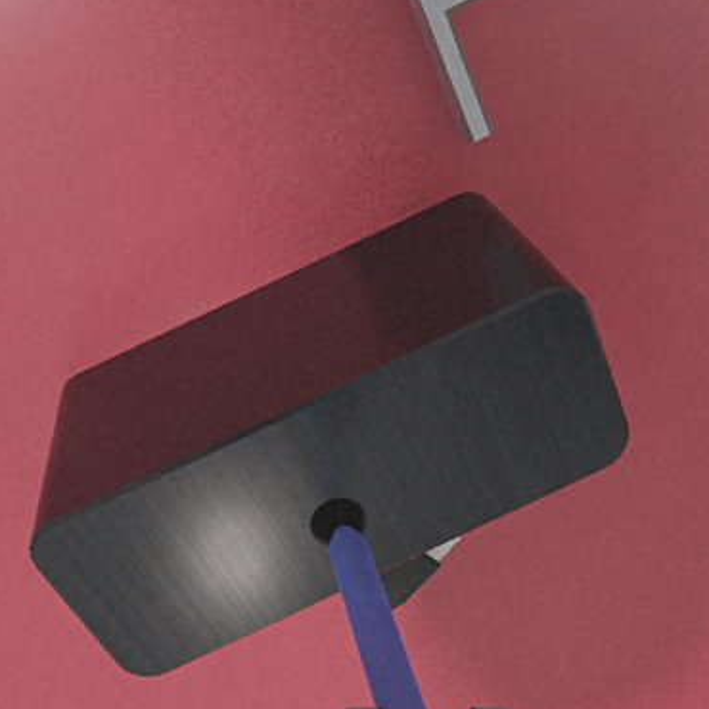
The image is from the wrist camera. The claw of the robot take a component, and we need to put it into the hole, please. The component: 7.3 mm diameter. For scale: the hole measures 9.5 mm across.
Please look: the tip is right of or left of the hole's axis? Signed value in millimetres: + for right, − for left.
0.3
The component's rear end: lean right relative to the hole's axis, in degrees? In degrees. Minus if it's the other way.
2.0
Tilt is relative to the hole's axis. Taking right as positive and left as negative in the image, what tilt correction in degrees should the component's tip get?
2.0°
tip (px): [343, 533]
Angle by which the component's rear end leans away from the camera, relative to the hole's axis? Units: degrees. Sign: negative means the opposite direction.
4.8
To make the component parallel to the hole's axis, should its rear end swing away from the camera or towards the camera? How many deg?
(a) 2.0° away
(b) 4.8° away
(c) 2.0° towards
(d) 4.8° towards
d
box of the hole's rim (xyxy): [313, 500, 364, 543]
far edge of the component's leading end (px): [345, 541]
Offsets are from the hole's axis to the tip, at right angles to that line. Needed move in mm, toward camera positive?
1.0 mm
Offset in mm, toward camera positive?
-1.0 mm
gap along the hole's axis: 2.6 mm
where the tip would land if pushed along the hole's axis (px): [341, 526]
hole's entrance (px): [338, 522]
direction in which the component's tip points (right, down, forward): [-0.28, -0.58, 0.77]
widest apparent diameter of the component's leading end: 20 px
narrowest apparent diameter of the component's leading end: 16 px
